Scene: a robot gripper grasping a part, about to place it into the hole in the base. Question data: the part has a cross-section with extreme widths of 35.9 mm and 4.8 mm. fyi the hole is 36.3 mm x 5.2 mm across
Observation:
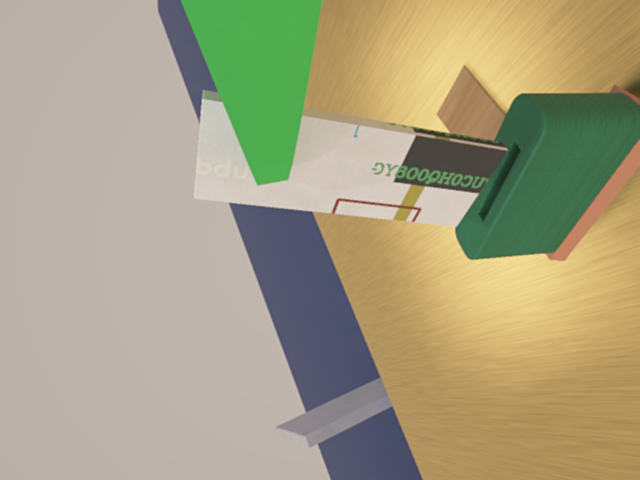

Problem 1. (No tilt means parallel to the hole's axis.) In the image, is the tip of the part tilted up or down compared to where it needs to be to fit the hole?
down
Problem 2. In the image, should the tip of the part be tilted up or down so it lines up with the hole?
up
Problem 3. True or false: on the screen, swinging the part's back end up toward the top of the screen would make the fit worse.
True
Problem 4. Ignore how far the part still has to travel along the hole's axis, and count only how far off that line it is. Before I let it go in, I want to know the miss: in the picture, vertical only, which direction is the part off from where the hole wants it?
Down
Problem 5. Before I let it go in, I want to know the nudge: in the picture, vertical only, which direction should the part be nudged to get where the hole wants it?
Up
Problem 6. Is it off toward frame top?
No
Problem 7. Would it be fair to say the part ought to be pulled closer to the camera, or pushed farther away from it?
pushed
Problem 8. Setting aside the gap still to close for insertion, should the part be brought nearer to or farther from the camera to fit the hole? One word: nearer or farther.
farther
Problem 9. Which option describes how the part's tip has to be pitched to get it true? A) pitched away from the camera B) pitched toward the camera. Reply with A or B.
B
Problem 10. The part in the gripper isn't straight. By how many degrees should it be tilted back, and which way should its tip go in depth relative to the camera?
3.8°, tip toward the camera
